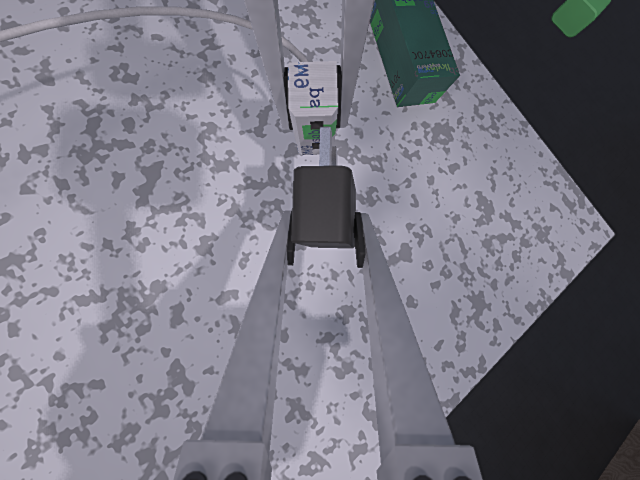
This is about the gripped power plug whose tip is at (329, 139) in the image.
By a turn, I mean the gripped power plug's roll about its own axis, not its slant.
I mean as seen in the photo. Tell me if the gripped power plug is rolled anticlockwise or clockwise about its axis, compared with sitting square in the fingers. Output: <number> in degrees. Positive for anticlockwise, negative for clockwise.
+10
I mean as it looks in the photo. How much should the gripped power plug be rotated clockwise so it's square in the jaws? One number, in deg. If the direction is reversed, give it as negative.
+10
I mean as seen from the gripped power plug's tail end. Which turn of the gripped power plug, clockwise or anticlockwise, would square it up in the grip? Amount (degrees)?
10° clockwise
